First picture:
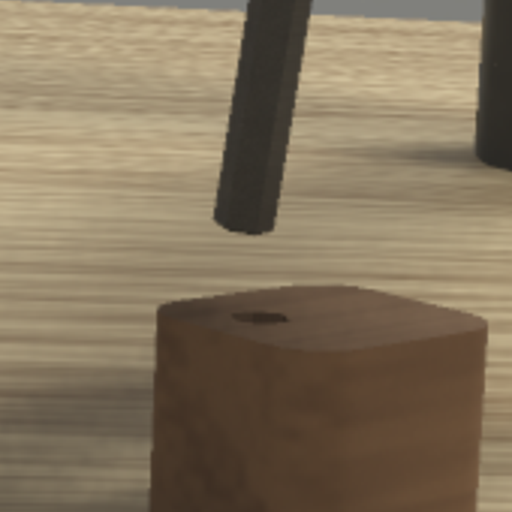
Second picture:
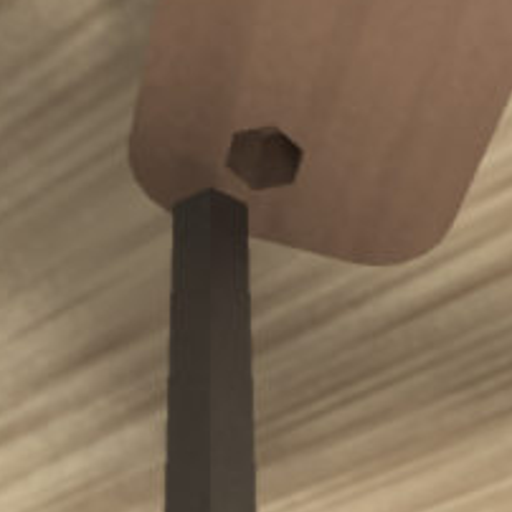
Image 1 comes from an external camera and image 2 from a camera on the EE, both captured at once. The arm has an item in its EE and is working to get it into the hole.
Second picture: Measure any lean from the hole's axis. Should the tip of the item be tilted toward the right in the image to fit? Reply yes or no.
yes

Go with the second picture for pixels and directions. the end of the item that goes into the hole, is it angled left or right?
left

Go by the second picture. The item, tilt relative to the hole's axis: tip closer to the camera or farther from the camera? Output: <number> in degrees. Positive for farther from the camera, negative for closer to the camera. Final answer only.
1

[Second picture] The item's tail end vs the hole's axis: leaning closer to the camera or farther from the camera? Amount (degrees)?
Closer, 1°

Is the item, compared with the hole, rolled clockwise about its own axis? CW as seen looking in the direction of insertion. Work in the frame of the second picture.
No
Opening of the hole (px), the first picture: (259, 317)
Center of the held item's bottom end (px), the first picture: (242, 227)
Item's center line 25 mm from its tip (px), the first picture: (278, 13)
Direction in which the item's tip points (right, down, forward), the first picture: [-0.18, 0.95, 0.26]
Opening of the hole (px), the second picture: (264, 158)
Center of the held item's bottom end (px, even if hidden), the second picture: (210, 217)
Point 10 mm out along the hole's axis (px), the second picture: (251, 230)
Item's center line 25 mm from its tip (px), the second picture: (210, 437)
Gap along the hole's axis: 9.8 mm
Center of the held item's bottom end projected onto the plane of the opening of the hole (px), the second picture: (225, 148)
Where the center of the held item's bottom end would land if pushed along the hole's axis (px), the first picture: (238, 312)

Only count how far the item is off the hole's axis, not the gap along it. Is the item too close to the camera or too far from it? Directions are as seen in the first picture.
Too far

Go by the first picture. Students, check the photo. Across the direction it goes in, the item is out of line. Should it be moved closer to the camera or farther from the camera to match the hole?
Closer
